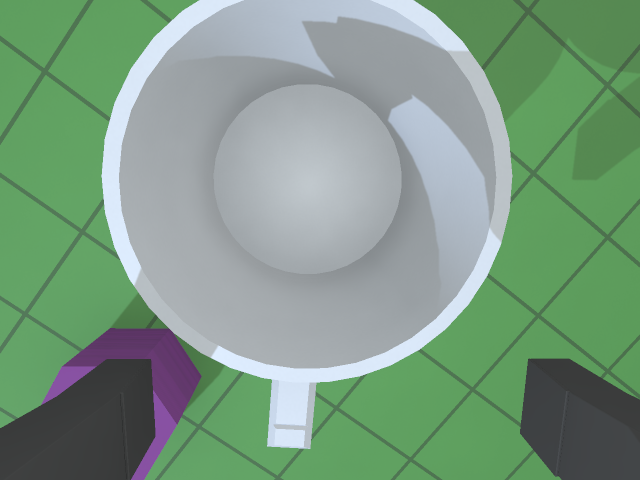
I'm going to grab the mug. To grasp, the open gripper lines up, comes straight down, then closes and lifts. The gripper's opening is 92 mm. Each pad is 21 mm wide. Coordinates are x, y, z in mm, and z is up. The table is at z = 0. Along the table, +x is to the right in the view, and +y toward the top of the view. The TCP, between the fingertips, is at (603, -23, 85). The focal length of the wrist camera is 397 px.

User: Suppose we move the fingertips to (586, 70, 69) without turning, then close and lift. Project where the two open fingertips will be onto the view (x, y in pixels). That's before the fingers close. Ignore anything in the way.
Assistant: (78, 6) and (452, 18)

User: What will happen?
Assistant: A finger catches its edge, and pushes it aside.
